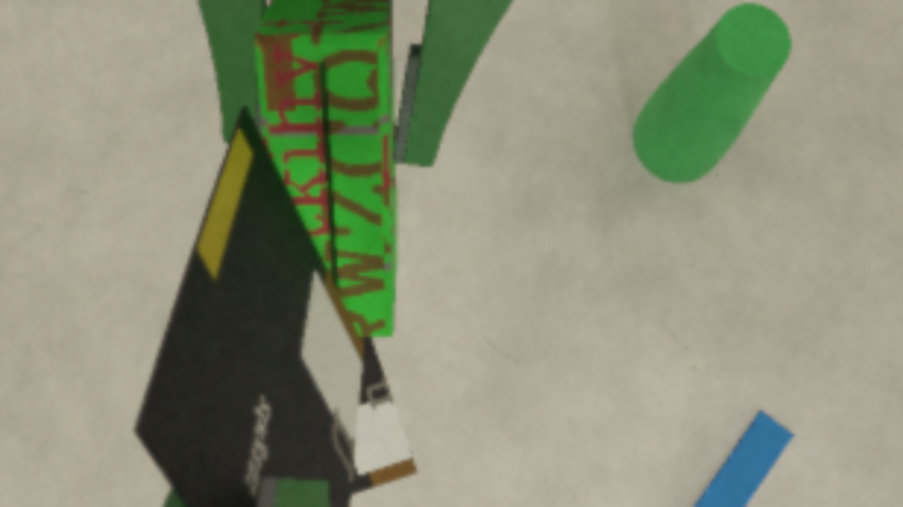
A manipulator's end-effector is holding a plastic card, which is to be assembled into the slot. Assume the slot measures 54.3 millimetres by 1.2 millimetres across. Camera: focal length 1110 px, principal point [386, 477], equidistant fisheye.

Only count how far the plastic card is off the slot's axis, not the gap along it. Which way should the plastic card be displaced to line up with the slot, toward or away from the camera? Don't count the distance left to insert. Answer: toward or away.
toward
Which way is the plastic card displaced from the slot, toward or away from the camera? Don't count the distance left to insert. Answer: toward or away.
away
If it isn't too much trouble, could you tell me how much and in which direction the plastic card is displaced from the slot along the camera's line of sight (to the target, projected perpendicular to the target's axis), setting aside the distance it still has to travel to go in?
2.9 mm away from the camera
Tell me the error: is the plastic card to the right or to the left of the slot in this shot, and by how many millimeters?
To the left, 3.1 millimeters
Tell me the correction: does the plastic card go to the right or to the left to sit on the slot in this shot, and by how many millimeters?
To the right, 3.1 millimeters
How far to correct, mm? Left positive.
-3.1 mm
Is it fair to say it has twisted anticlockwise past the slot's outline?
Yes
